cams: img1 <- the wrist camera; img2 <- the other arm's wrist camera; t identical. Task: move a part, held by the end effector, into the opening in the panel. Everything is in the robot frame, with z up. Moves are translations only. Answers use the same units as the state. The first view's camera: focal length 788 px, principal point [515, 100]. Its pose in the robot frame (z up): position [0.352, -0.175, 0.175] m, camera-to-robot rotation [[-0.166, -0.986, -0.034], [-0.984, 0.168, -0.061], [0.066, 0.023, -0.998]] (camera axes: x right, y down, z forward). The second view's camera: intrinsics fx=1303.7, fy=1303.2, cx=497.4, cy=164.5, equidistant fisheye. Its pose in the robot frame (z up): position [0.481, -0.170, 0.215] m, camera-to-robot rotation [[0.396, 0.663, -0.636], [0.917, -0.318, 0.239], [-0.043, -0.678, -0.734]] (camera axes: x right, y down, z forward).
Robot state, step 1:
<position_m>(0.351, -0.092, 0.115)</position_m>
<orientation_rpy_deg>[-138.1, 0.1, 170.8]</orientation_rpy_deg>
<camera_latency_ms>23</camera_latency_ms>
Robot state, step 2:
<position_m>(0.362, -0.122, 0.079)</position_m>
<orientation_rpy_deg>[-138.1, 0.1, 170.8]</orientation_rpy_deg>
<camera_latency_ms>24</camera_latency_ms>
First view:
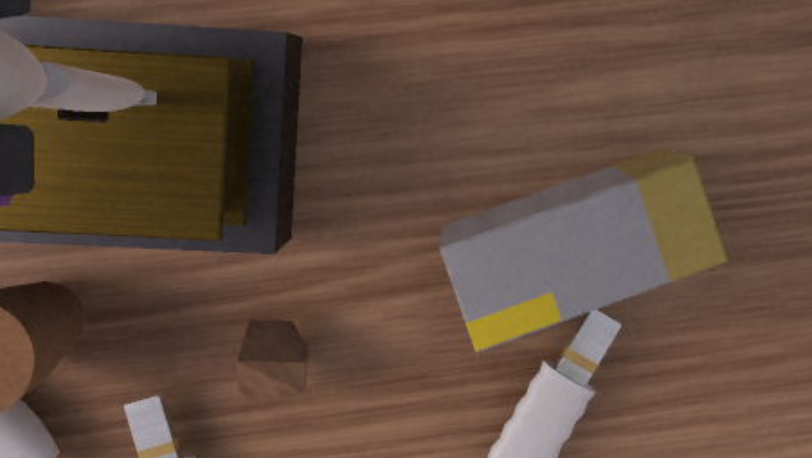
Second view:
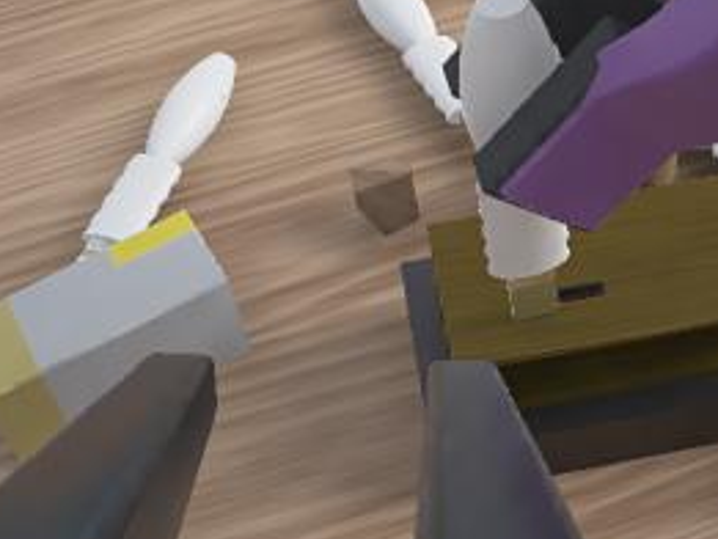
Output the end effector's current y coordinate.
-0.122 m
